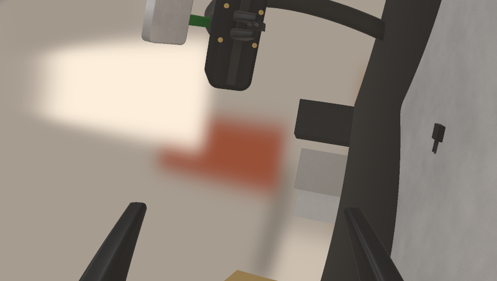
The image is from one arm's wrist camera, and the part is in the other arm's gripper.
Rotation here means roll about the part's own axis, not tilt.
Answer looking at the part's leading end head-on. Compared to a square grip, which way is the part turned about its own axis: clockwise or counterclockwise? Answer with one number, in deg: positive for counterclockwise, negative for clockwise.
7.4
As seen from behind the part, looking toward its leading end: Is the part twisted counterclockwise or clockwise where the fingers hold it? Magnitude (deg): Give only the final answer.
Clockwise, 7.4°
